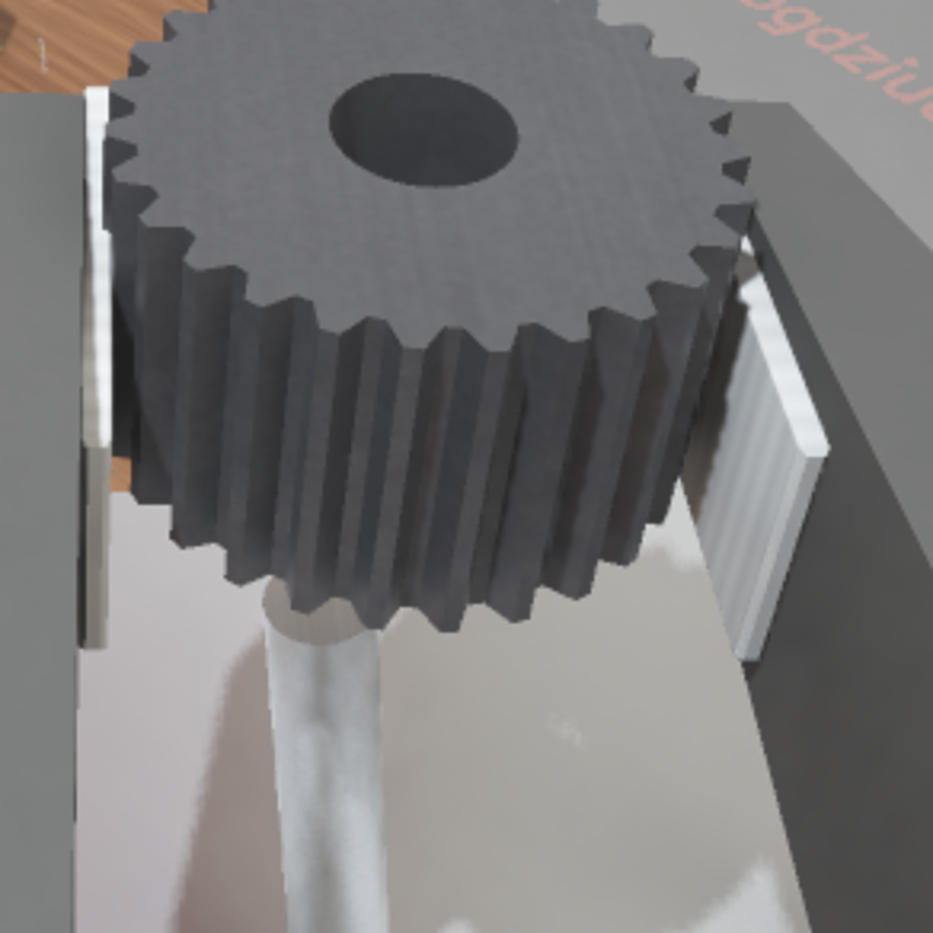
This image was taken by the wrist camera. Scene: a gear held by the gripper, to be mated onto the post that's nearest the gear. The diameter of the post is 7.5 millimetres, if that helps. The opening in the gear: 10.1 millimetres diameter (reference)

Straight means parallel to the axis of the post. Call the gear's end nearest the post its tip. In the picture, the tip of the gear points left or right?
left

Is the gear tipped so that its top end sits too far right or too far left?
right

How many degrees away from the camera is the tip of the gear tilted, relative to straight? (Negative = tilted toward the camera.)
2.7°

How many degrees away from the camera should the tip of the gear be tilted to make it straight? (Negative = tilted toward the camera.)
-2.7°

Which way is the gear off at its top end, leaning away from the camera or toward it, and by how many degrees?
Toward the camera, 2.7°

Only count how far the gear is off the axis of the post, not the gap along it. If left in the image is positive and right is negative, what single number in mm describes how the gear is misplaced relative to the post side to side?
-4.7 mm

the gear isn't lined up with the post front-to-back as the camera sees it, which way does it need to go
back, away from the camera

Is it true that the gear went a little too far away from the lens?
No
